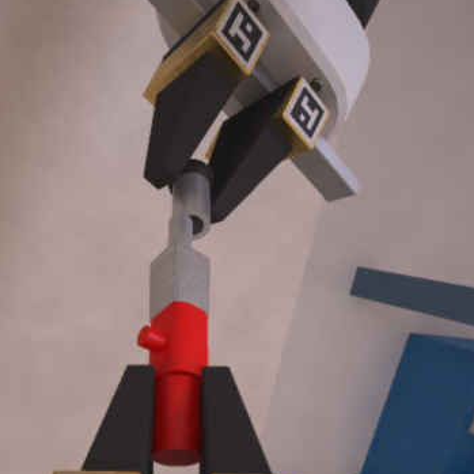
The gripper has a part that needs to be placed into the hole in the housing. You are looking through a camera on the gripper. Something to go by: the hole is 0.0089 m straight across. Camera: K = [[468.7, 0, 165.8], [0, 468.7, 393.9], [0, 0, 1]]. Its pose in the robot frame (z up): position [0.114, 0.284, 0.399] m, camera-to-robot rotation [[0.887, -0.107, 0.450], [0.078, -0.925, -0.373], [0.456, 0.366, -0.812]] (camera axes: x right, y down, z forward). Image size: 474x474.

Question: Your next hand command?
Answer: Shift the part 3.5 mm to the right and 5.3 mm further from the camera. Then guide it straight in.

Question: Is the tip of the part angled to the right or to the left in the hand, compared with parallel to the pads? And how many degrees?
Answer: 0°

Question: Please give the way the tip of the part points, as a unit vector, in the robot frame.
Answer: [0.33, 0.64, -0.69]

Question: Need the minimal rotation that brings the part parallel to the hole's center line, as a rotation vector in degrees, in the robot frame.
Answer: [0, 0, 0]

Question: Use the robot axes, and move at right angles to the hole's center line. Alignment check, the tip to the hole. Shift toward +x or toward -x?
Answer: +x

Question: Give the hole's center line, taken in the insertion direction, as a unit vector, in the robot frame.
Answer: [0.33, 0.64, -0.69]

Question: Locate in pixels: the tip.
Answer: (180, 222)

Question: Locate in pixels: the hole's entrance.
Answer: (190, 225)

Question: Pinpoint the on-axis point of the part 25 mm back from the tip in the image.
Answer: (179, 280)

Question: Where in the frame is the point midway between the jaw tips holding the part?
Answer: (177, 377)

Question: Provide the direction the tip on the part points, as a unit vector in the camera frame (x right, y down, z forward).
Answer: [0.03, -0.88, 0.47]

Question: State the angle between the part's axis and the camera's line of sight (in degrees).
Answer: 42

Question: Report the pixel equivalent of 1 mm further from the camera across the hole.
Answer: 2.3

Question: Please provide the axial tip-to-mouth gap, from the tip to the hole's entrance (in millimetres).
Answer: 4.3

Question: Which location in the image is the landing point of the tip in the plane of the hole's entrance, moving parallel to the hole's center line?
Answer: (180, 213)

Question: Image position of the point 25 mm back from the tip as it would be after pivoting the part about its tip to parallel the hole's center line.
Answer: (179, 280)
